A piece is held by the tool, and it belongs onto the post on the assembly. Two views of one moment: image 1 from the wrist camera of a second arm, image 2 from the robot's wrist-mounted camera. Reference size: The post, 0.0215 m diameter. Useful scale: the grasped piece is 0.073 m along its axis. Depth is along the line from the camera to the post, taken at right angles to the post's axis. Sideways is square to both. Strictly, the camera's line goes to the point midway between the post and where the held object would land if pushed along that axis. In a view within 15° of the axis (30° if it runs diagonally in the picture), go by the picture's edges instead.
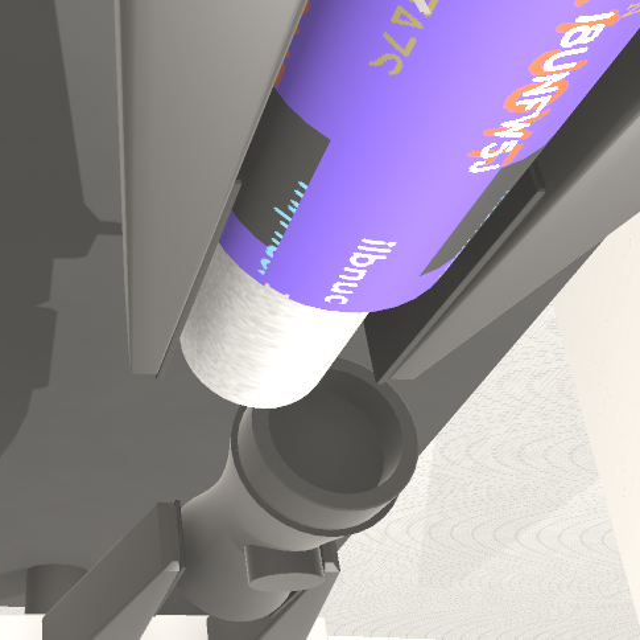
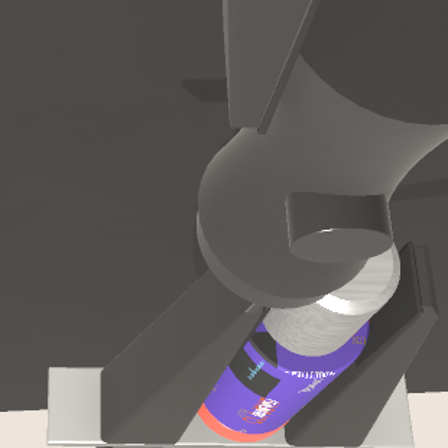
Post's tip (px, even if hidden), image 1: (249, 346)
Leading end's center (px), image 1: (335, 429)
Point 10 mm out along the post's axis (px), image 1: (233, 375)
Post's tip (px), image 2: (348, 256)
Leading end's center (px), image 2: (275, 231)
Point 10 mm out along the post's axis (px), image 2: (363, 239)
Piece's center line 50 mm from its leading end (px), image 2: (354, 99)
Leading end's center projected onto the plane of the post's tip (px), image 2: (250, 271)
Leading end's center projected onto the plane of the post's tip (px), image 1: (384, 369)
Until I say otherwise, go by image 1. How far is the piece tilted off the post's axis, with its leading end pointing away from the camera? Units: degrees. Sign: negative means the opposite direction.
+0.1
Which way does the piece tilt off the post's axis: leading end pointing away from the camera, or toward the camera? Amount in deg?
Away, 0.1°
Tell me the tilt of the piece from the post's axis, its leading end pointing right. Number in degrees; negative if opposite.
0.0
